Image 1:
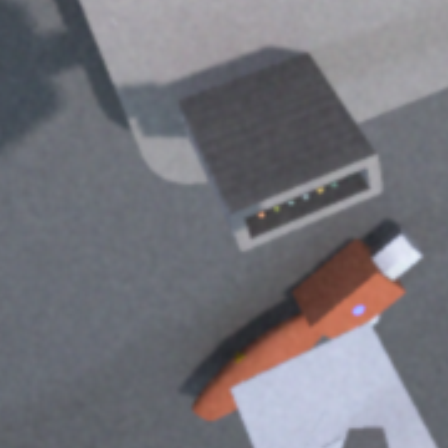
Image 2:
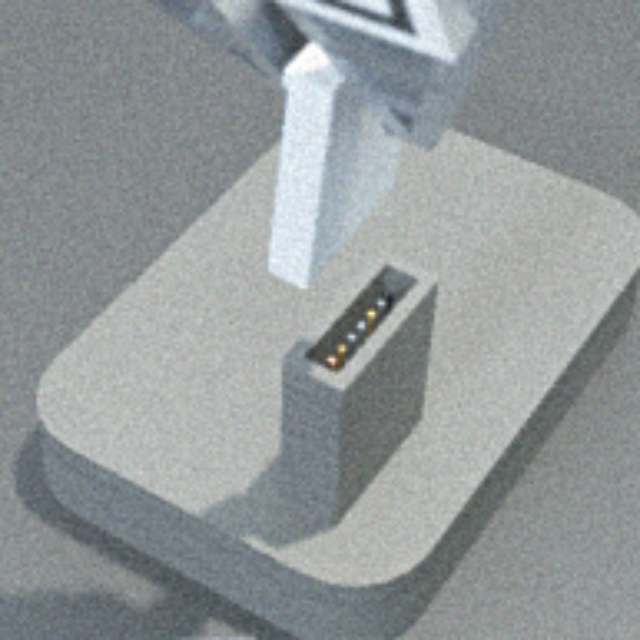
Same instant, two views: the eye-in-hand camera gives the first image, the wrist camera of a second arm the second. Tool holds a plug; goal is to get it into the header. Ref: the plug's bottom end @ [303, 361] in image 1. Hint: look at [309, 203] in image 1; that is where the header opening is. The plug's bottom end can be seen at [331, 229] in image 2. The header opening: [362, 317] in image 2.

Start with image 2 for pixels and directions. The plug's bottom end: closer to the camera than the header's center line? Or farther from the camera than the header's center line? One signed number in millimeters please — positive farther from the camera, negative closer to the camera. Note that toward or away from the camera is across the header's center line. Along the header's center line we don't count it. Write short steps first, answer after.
Image 2: leading end at [331, 229], header at [362, 317]
Image 1: leading end at [303, 361], header at [309, 203]
Let g be the gap along the axis, d the offset away from image 2's camera, and s the offset to the right in image 2
s ≈ -4.5 mm
In image 2 it looks 9.9 mm out along the axis: 0.7 g + 0.71 d + 0.01 s = 9.9
In image 1 it looks 18.4 mm out along the axis: 0.78 g - 0.19 d + 0.6 s = 18.4
Solving: g = 24.6 mm, d = -10.2 mm
Answer: -10.2
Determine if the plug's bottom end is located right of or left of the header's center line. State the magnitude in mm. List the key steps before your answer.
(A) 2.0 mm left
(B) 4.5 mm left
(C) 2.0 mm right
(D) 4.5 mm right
Leading end at [331, 229], header at [362, 317]
Gap along the axis ≈ 24.6 mm
Pushed straight in, it lands at [323, 373]
Its miss has a component of 35.3 px left
Scale that way ≈ 7.82 px/mm
Offset = 35.3 / 7.82 = 4.5 mm
Answer: B
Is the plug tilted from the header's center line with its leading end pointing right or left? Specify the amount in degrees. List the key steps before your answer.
Leading end at [331, 229]
20 mm back along its center line: [351, 98]
If it were straight, that would be at [339, 92]
The difference has a component of 12.3 px right
At about 9.29 px/mm, that's 12.3 / 9.29 = 1.3 mm
Its rear end leans asin(1.3 / 20) = 4° that way, so its leading end points left
Answer: left, 4°
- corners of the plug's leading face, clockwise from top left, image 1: [229, 387], [368, 320], [371, 337], [237, 402]
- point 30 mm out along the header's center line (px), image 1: [393, 353]
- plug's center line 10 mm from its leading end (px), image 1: [332, 424]
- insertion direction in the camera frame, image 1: [-0.43, -0.62, 0.66]
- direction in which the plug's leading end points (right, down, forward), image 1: [-0.43, -0.67, 0.60]
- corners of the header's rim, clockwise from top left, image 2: [385, 263], [420, 279], [338, 374], [302, 357]
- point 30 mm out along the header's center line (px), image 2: [376, 138]
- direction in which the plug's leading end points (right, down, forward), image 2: [-0.08, 0.67, 0.74]
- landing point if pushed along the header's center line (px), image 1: [243, 235]
